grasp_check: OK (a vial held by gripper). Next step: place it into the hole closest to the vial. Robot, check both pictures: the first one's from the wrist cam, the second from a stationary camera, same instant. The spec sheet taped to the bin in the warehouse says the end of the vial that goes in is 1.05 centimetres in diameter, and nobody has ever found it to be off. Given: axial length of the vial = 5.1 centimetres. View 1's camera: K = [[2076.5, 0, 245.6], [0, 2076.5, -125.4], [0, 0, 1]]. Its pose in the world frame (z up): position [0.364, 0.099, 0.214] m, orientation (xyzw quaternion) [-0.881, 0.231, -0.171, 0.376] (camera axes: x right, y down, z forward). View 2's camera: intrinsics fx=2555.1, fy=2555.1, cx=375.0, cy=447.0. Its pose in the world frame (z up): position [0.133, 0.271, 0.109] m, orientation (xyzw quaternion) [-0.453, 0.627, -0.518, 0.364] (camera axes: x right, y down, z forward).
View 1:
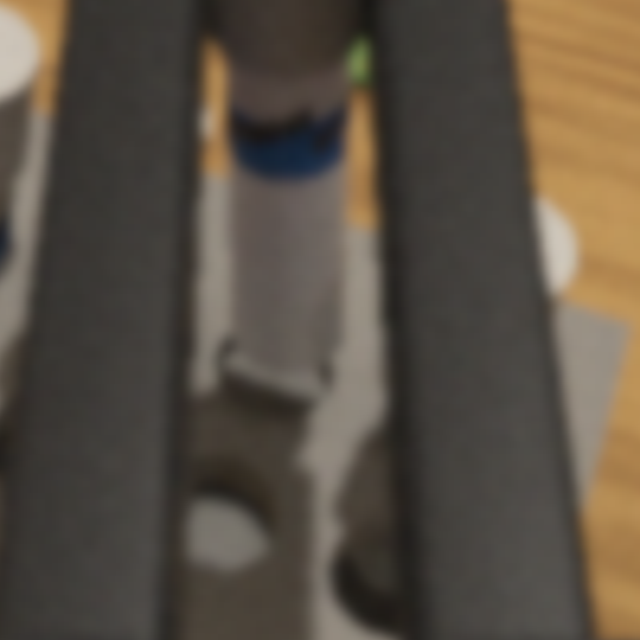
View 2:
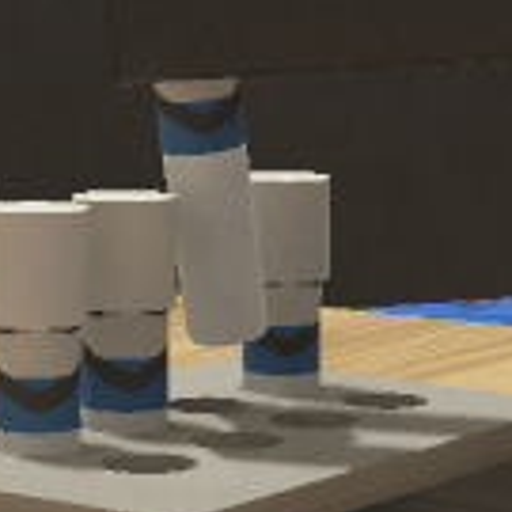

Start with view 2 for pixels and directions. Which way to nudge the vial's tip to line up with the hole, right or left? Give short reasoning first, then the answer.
Tip at (228, 336), hole at (206, 405)
Gap along the axis ≈ 9.2 mm
Pushed straight in, it lands at (228, 406)
Its miss has a component of 21.6 px right
Scale that way ≈ 7.74 px/mm
Offset = 21.6 / 7.74 = 2.8 mm
Answer: Left
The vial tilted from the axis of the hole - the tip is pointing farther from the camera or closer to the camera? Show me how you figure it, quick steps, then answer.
If it were straight, the vial would be seen about 81° from end-on
It's seen about 75° from end-on
Its upper end leans 81 - 75 = 6° closer to the camera, so its tip points farther from the camera
Answer: Farther
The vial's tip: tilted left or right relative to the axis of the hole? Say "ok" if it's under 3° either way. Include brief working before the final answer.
Tip at (228, 336)
30 mm back along its center line: (198, 105)
If it were straight, that would be at (228, 100)
The difference has a component of 30.0 px left
At about 7.98 px/mm, that's 30.0 / 7.98 = 3.8 mm
Its upper end leans asin(3.8 / 30) = 7° that way, so its tip points right
Answer: Right
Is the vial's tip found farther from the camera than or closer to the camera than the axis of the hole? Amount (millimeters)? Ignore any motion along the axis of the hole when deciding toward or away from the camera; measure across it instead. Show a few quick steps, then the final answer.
View 2: tip at (228, 336), hole at (206, 405)
View 1: tip at (288, 335), hole at (274, 367)
Let g be the gap along the axis, d the offset away from view 2's camera, and s the offset to the right in view 2
s ≈ 2.8 mm
In view 2 it looks 8.9 mm out along the axis: 0.98 g + 0.18 d = 8.9
In view 1 it looks 0.6 mm across the axis (right is positive): 0.88 d + 0.48 s = 0.6
Solving: g = 9.2 mm, d = -0.8 mm
Answer: 0.8 mm closer
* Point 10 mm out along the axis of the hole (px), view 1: (289, 304)
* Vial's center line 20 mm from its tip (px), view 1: (287, 179)
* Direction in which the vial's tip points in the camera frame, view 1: [0.02, 0.80, 0.60]
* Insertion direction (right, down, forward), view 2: [-0.01, 0.98, 0.20]
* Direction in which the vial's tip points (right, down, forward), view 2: [0.11, 0.94, 0.31]
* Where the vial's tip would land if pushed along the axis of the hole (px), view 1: (275, 393)
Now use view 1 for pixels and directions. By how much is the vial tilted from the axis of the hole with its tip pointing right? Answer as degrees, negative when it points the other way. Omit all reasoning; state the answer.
+9
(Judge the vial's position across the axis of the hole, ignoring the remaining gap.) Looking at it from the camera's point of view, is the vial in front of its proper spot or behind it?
front
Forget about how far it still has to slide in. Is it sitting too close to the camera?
Yes
